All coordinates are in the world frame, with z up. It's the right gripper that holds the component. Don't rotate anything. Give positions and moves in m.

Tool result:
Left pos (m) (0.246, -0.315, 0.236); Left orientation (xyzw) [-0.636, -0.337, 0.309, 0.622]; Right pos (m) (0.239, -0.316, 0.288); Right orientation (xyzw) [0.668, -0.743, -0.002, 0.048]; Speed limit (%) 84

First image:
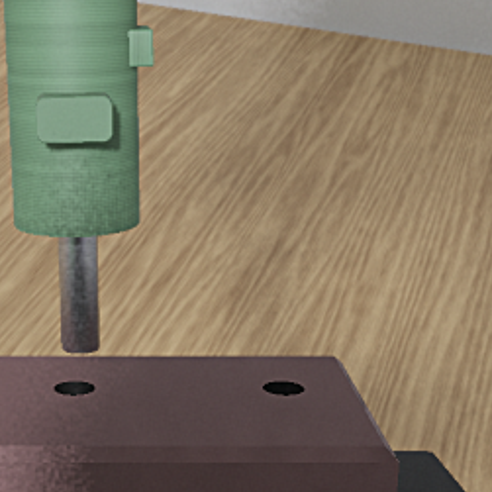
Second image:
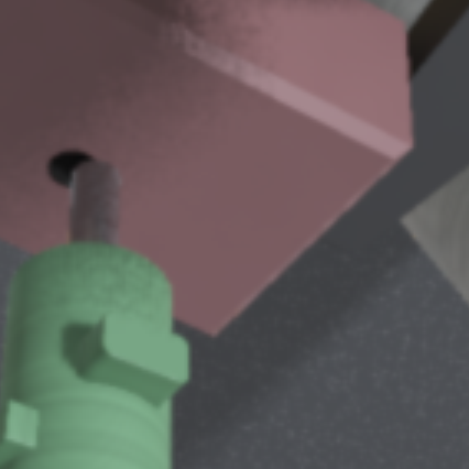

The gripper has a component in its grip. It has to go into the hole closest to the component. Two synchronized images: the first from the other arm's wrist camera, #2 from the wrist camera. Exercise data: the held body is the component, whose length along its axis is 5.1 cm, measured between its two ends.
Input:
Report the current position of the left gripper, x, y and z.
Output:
(0.246, -0.315, 0.236)
